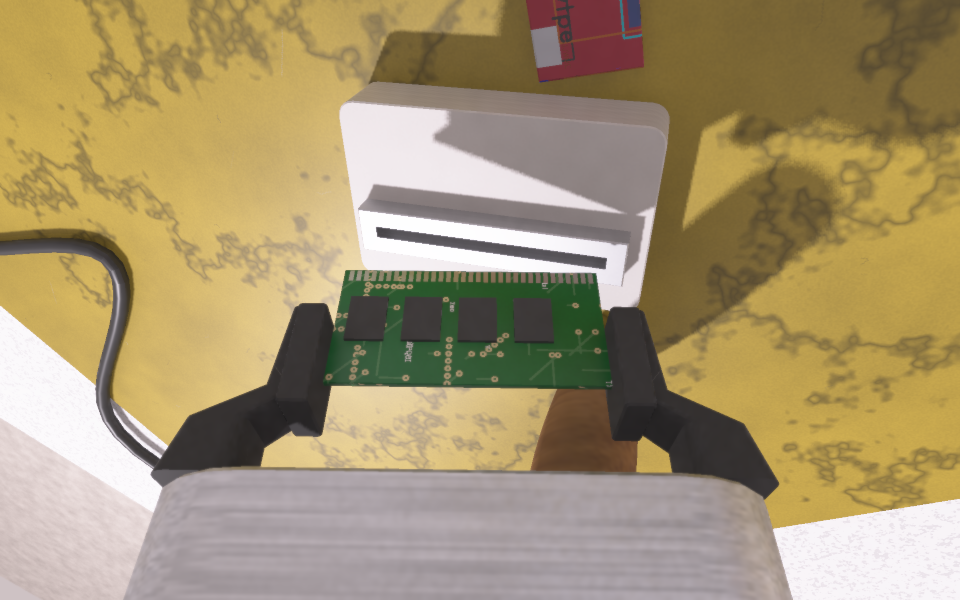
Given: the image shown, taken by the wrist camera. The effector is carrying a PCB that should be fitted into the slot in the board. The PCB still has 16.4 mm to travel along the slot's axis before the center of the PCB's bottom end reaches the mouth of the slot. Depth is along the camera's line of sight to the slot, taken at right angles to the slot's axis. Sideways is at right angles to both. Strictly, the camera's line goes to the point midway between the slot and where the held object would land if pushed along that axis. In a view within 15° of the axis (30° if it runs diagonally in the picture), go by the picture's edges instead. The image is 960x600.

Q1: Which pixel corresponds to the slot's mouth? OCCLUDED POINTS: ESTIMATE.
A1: [486, 247]

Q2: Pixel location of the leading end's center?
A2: [470, 272]

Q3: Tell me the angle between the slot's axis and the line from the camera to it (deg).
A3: 35

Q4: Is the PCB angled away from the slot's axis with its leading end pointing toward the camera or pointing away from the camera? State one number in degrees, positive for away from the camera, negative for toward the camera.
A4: -8

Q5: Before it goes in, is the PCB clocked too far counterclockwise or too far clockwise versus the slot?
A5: clockwise

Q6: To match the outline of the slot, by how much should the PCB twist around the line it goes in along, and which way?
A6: Anticlockwise, 3°.

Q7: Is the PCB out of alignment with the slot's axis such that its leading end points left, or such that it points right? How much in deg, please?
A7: 19 degrees left

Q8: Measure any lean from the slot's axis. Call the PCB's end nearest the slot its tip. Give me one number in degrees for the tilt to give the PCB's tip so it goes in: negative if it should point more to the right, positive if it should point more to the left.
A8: -19°

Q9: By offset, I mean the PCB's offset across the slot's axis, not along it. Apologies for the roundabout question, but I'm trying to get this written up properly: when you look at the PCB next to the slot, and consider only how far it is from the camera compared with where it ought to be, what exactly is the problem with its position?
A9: It's too close to the camera

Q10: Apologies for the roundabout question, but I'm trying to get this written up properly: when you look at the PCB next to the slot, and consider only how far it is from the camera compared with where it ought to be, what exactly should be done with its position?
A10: Move it farther from the camera
